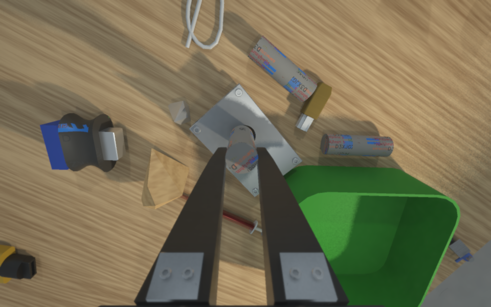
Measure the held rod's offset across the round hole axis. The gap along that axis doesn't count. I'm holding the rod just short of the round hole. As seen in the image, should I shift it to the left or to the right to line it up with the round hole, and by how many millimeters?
To the right, 2.6 mm

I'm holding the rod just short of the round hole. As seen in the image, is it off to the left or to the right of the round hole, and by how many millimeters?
To the left, 2.6 mm

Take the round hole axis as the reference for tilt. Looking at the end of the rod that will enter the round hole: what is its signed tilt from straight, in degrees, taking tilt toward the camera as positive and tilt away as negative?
-3°
